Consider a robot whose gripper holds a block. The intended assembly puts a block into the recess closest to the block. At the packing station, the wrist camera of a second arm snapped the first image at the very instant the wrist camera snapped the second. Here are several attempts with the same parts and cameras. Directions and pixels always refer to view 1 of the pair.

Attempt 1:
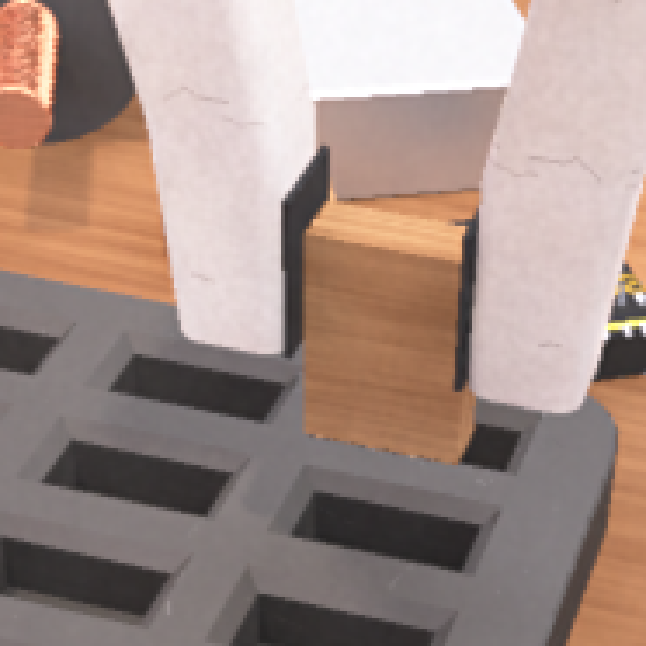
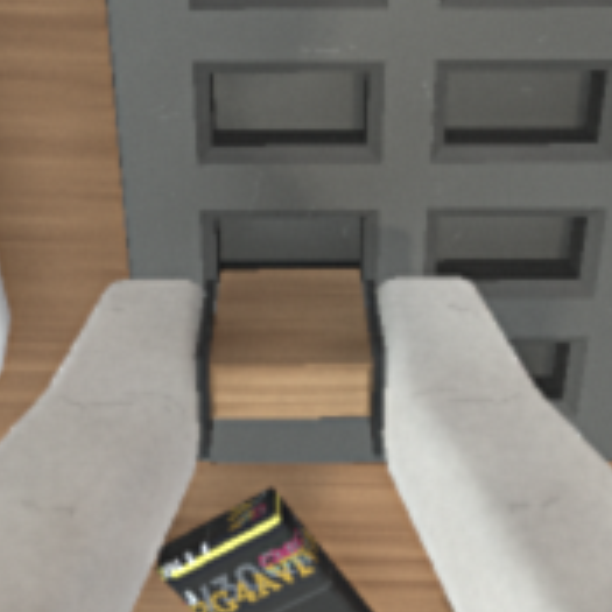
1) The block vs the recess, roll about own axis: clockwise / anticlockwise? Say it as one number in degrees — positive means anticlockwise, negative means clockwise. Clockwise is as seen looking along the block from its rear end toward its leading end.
0

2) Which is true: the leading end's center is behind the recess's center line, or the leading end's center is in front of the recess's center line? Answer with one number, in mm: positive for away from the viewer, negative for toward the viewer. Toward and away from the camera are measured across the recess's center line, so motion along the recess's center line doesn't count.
0.0

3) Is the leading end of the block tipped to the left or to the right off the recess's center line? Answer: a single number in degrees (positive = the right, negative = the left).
0

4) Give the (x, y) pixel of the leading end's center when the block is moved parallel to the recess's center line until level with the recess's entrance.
x=386, y=518

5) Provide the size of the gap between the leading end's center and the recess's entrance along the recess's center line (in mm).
9.2 mm

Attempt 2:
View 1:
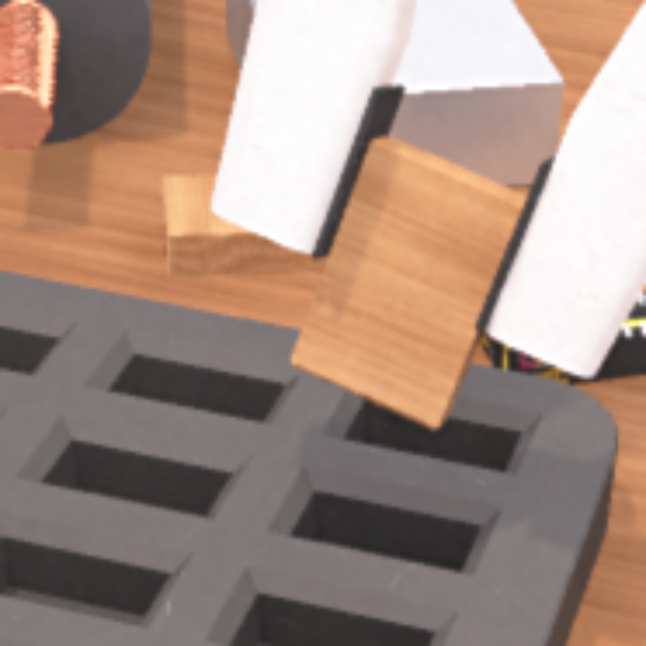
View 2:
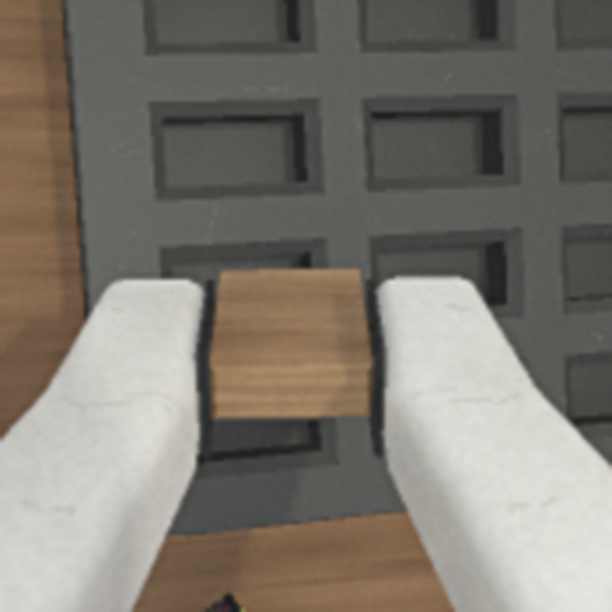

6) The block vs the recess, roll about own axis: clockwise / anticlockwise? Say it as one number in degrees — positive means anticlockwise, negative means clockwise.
0

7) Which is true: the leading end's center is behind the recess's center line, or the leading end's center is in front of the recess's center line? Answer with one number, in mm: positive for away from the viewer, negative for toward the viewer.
0.5

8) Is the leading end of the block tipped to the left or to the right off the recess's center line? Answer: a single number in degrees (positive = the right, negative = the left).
-19

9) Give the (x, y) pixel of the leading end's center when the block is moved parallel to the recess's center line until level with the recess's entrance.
x=365, y=514

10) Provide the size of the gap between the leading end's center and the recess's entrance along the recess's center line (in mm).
13.3 mm

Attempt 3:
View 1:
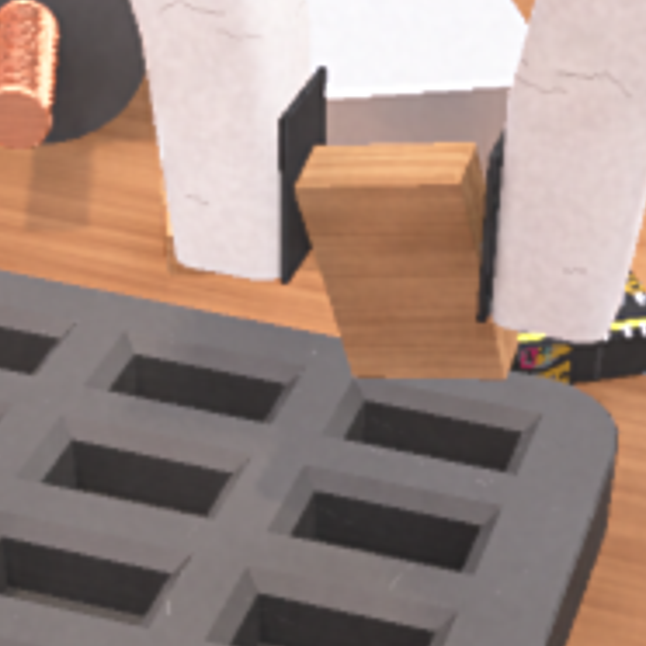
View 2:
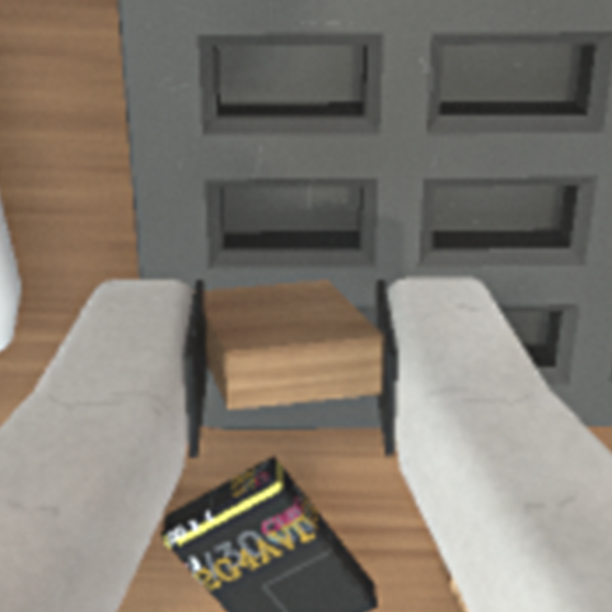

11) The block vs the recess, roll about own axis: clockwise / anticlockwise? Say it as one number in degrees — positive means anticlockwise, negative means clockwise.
0

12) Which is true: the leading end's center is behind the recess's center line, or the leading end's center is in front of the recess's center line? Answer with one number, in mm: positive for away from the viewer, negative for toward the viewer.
2.2

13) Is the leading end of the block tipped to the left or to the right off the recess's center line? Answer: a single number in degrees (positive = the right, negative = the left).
15

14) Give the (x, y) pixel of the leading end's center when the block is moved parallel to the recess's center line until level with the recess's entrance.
x=429, y=505

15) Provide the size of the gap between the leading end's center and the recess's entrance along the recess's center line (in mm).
15.8 mm

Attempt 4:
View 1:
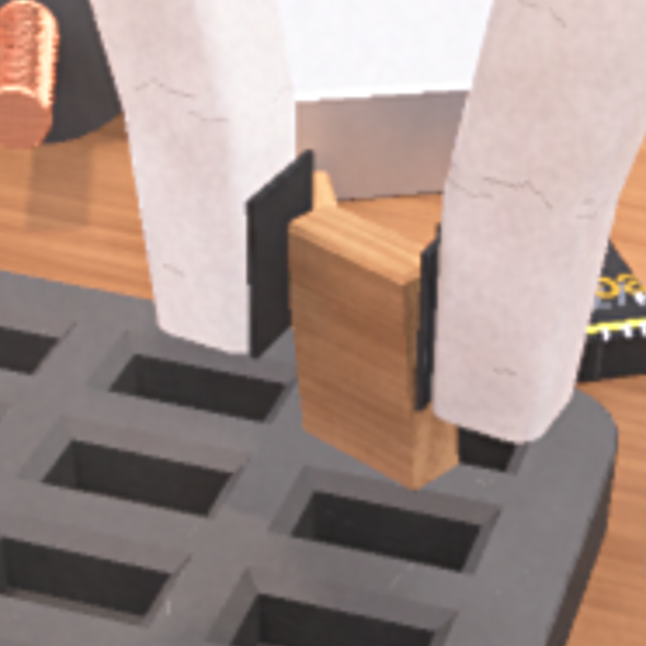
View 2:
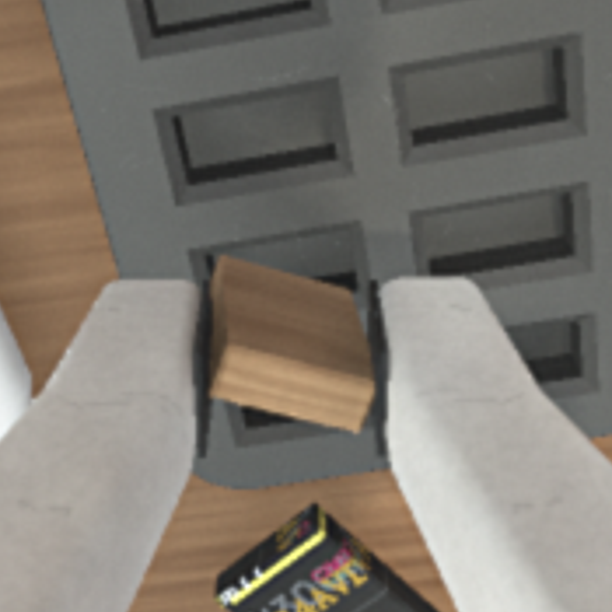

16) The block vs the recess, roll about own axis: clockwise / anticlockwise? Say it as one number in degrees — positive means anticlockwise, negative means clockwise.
-29

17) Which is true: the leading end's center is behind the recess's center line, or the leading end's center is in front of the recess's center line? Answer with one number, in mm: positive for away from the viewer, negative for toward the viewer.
-2.6

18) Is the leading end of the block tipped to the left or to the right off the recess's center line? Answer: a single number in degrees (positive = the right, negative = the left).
5

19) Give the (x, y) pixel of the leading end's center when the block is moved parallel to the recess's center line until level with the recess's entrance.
x=377, y=535

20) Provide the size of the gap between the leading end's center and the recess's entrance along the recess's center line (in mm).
9.5 mm
